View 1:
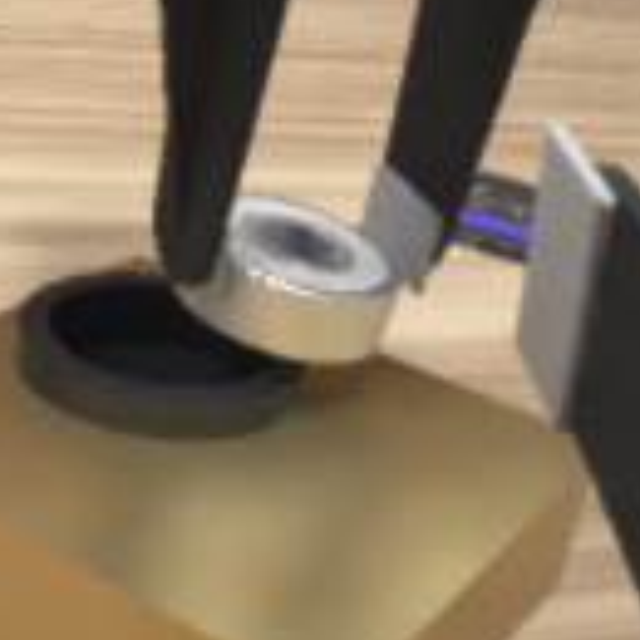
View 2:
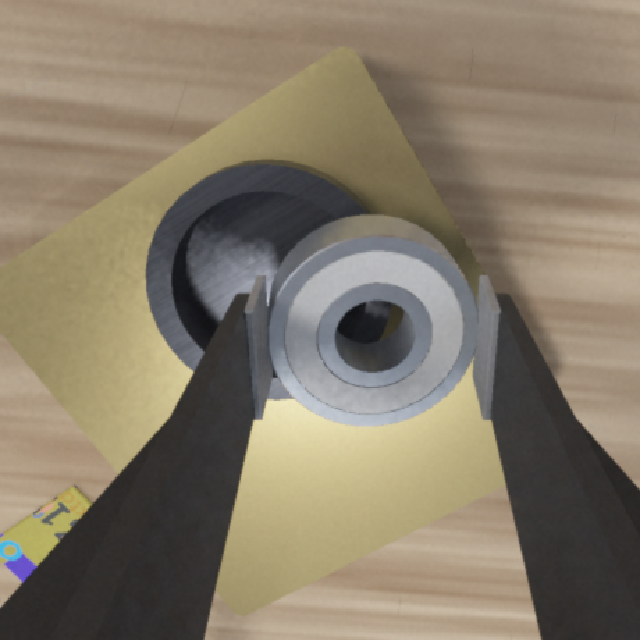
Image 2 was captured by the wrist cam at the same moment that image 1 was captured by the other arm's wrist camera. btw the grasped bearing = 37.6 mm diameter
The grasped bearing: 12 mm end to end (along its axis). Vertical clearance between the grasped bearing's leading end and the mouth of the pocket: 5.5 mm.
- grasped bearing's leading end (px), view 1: x=276, y=302
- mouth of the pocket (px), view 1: x=162, y=332
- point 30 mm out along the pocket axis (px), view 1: x=188, y=163
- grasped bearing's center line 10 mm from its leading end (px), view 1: x=295, y=251
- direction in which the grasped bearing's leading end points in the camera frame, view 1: [-0.25, 0.89, 0.39]
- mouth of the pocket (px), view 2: x=269, y=289
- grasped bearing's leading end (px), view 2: x=367, y=309
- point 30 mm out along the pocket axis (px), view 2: x=243, y=346
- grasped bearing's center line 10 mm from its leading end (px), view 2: x=374, y=333
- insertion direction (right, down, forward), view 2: [0.00, -0.33, 0.95]
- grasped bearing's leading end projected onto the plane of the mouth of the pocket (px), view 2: x=367, y=300
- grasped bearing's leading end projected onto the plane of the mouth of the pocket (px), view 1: x=271, y=331

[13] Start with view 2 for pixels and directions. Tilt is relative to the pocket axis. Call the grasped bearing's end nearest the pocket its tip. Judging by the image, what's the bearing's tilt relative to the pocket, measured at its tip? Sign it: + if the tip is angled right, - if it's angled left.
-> -7.8°

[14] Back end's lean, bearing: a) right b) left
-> a

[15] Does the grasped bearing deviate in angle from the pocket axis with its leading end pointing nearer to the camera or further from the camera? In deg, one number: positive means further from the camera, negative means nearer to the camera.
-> -3.5

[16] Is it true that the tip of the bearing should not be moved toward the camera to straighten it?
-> Yes
